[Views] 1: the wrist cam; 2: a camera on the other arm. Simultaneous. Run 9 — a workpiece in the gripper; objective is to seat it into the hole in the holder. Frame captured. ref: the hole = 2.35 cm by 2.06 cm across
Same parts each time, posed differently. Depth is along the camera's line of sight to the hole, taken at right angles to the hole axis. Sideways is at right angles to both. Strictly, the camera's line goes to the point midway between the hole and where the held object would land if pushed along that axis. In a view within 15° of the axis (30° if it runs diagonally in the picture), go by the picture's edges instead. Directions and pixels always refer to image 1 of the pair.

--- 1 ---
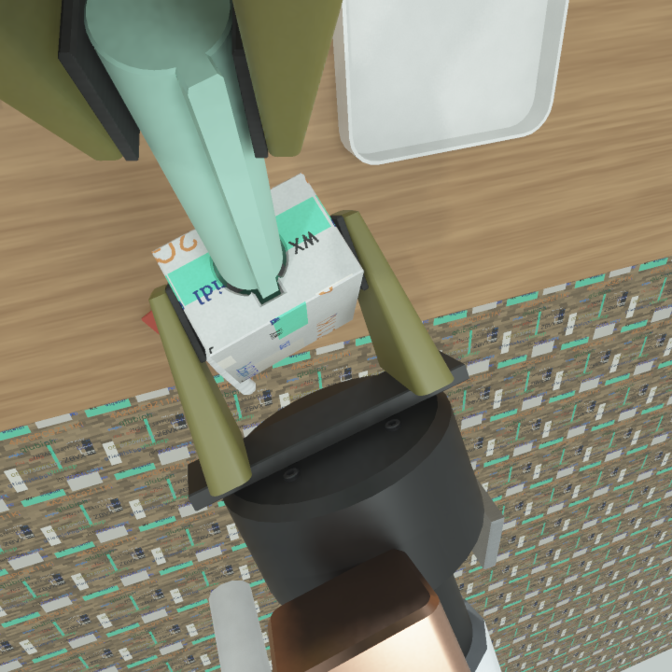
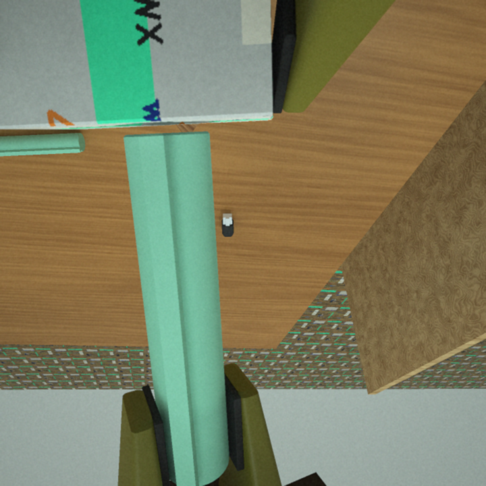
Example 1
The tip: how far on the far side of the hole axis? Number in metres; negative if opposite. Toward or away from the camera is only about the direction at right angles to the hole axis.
-0.0009
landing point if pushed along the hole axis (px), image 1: (250, 260)

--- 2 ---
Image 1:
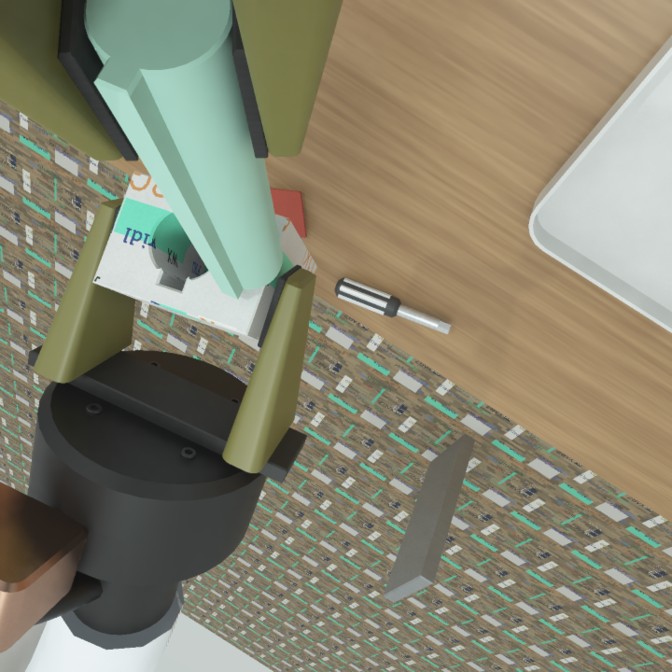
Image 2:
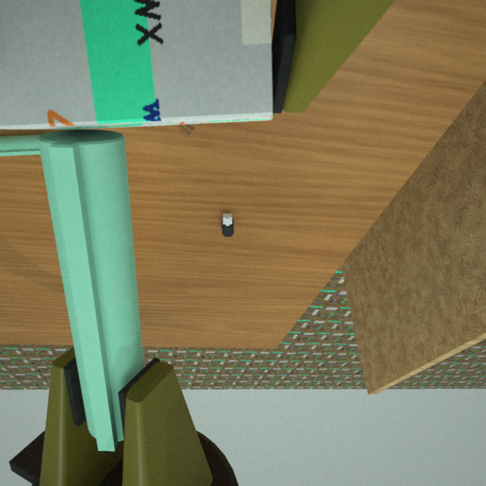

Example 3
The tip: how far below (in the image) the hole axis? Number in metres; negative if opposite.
0.0054
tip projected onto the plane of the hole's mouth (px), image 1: (251, 259)

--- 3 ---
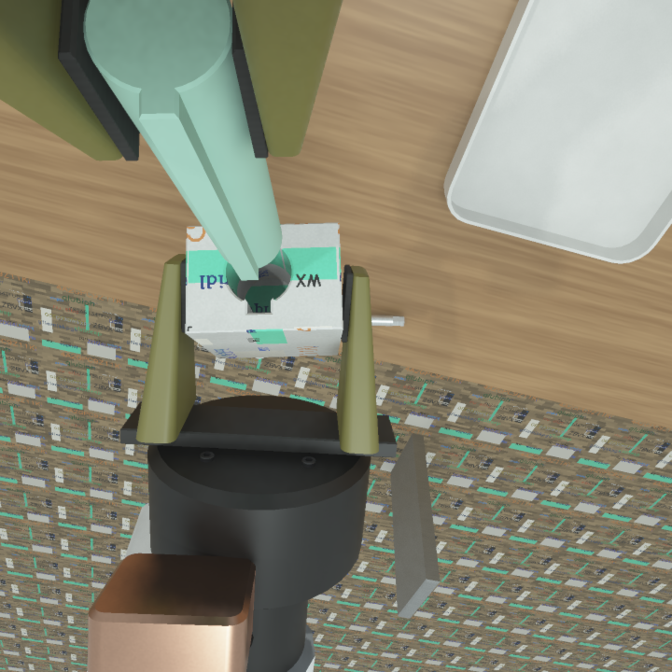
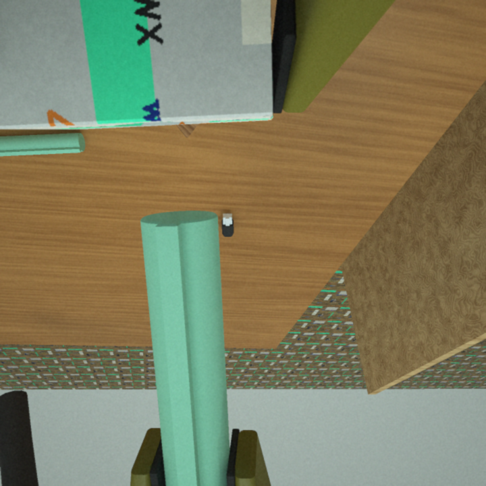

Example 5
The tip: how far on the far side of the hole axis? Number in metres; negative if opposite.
0.0030
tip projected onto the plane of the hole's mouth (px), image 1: (257, 261)
